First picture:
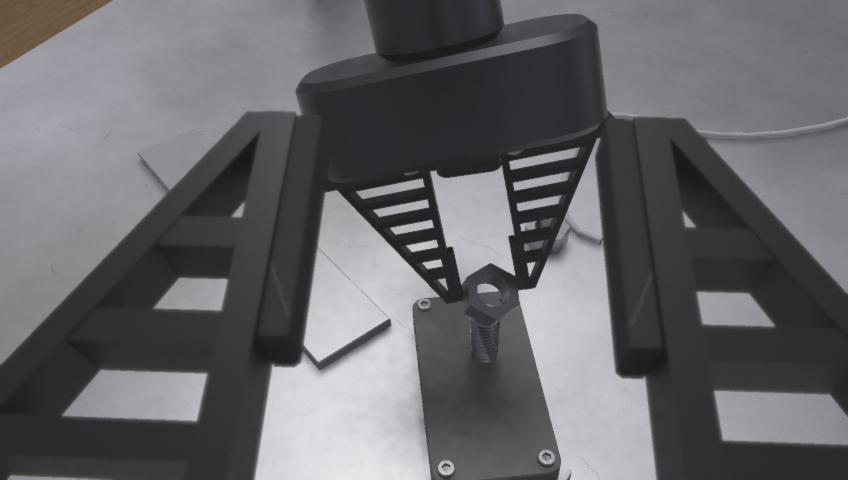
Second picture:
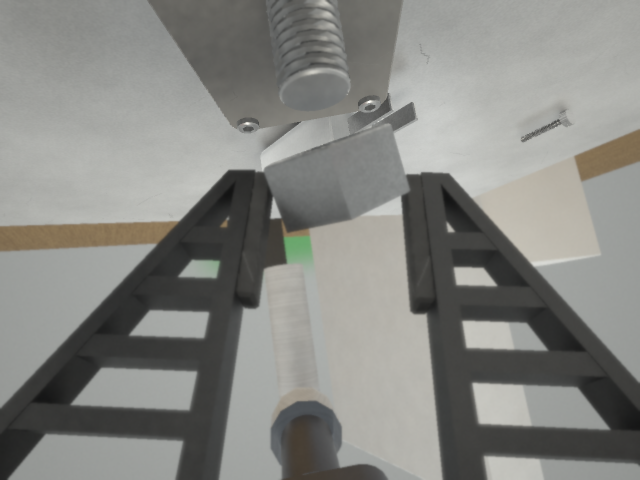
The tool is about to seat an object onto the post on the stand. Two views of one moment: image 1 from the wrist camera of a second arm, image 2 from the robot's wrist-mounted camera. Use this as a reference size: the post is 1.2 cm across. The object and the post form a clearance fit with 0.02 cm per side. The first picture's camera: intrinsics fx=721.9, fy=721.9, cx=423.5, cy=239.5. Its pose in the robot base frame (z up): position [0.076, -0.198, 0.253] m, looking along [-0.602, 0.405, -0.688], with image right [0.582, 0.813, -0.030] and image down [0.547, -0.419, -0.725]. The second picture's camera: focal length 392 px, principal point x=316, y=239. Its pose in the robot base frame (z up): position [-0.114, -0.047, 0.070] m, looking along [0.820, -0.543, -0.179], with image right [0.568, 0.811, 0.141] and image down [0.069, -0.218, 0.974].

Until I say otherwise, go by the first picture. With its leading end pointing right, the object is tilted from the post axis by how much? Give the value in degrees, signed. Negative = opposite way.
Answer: -14
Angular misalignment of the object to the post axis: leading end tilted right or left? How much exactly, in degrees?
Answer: left, 14°
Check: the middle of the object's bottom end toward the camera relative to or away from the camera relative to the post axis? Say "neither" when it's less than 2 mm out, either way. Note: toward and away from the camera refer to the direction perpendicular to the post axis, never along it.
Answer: neither
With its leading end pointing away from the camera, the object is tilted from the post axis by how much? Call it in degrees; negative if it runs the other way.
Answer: 23
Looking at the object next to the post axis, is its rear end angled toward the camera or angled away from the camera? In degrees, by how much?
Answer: toward, 23°
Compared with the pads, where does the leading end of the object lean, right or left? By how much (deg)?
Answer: left, 20°
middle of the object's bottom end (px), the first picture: x=486, y=299
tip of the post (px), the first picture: x=485, y=314
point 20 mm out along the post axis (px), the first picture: x=486, y=279
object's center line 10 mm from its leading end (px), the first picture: x=493, y=290
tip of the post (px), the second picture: x=315, y=93
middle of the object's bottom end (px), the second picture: x=324, y=145
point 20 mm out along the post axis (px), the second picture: x=334, y=213
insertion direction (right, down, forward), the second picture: [-0.14, -0.97, 0.18]
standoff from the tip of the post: 9 mm
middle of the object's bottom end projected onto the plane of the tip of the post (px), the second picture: x=316, y=93
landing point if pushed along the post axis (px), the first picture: x=485, y=314
